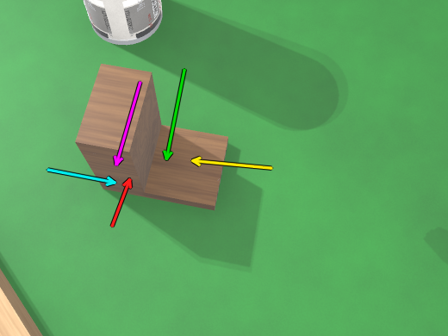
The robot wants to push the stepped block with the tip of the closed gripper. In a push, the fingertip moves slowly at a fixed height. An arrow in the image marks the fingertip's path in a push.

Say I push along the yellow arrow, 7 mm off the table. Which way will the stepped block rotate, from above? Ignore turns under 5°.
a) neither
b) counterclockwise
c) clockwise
a

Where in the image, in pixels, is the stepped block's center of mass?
[136, 141]

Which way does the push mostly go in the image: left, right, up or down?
left

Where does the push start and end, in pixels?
From [271, 168] to [192, 160]
